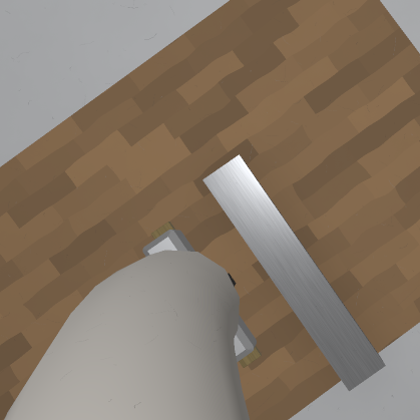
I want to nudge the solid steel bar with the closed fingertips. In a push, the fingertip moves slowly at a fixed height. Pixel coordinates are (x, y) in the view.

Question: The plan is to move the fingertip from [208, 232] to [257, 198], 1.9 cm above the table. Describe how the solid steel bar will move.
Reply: It slides, and turns clockwise by about 15° (seen from above).
